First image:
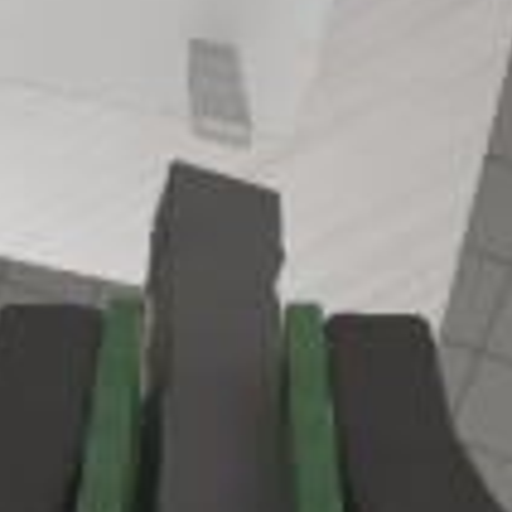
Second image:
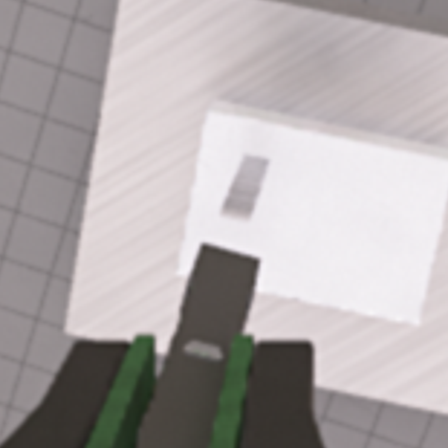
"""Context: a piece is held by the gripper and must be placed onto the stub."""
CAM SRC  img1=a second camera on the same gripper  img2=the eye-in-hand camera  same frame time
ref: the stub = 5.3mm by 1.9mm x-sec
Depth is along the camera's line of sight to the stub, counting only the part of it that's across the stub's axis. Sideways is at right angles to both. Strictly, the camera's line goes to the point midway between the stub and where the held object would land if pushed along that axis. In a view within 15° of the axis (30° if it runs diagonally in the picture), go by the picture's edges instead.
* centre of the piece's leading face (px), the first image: (216, 207)
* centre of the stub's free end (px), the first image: (223, 133)
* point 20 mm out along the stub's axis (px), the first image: (232, 195)
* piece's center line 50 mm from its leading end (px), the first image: (210, 476)
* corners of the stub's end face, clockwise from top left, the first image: (198, 117), (254, 129), (249, 149), (193, 137)
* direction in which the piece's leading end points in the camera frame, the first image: [0.01, -0.16, 0.99]
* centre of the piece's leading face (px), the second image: (226, 267)
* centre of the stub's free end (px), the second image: (235, 214)
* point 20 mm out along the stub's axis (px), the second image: (220, 254)
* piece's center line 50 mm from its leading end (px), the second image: (186, 413)
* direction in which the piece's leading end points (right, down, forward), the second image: [0.02, -0.18, 0.98]
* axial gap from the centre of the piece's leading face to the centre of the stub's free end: 24.7 mm
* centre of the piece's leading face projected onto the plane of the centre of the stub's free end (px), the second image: (244, 216)
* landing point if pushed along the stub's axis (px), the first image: (207, 129)

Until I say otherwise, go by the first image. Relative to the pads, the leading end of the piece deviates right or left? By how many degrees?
0°

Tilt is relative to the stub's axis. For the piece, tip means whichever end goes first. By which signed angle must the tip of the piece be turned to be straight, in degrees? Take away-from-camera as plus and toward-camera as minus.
+2°

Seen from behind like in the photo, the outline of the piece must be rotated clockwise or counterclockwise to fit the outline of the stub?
counterclockwise

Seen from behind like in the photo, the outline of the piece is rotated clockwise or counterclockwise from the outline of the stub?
clockwise

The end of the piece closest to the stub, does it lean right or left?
It leans right.

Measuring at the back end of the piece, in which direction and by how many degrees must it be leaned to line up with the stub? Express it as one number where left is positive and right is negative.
-3°

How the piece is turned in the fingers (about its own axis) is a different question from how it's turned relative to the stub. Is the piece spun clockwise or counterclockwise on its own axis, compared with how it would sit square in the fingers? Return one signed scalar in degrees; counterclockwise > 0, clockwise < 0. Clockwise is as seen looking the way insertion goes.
-16

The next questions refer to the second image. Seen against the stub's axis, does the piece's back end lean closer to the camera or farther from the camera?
closer

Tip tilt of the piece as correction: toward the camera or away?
As correction, the tip should be tilted 3° toward the camera.
